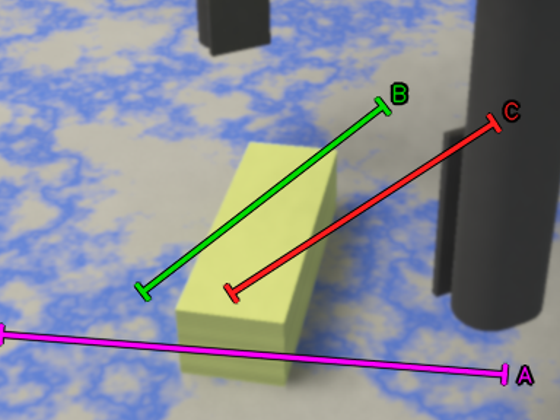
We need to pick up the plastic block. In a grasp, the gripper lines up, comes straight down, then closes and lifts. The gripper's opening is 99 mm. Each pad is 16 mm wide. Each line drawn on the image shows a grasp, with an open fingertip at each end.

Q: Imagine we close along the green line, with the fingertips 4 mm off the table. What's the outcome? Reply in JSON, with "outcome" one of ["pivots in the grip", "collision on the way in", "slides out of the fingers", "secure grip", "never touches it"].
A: {"outcome": "slides out of the fingers"}
